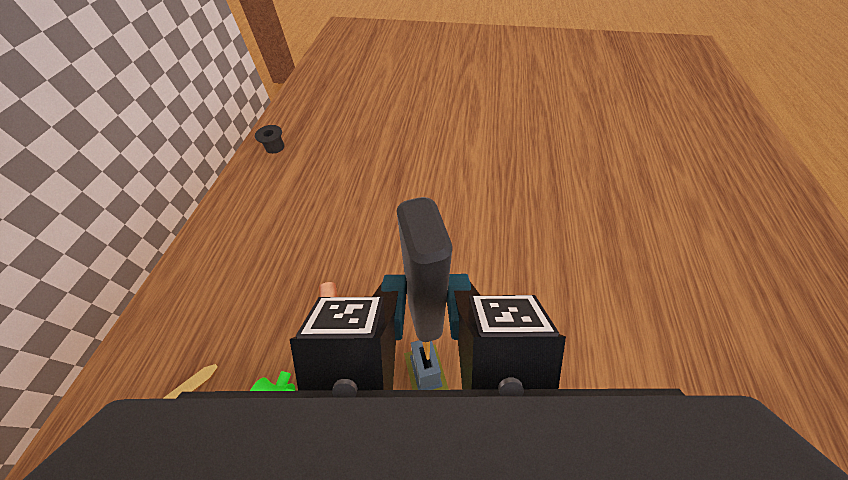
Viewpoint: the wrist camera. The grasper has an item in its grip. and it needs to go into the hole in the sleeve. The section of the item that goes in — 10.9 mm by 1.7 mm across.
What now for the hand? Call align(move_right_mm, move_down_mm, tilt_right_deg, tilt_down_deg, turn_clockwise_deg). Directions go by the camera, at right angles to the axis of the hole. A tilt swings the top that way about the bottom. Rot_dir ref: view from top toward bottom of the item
align(-0.5, -0.2, 0, 0, 0)

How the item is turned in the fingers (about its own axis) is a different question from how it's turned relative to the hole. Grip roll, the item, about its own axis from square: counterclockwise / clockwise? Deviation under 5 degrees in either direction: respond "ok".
counterclockwise
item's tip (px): (426, 354)
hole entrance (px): (425, 356)
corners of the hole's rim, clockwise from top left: (418, 347), (426, 345), (432, 366), (424, 368)
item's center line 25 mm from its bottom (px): (425, 342)
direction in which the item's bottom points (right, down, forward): [0.02, 0.58, 0.82]
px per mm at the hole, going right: 1.5

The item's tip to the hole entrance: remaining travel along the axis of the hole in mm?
Can't tell exactly when looking along the axis: roughly 0 to 16 mm. A side view would help.
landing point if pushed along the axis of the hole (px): (426, 357)
